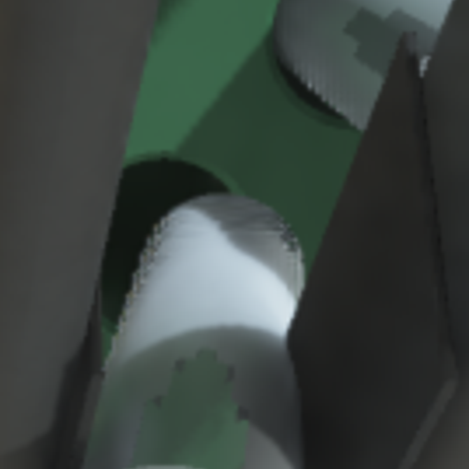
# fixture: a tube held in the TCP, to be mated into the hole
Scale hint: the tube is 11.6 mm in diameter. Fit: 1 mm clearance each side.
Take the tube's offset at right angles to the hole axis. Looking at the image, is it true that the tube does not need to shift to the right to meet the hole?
Yes

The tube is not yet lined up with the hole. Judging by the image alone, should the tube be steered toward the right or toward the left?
Toward the left

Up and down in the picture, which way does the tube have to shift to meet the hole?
Down

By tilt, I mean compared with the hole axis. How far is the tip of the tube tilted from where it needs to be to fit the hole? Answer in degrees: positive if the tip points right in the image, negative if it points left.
+11.3°
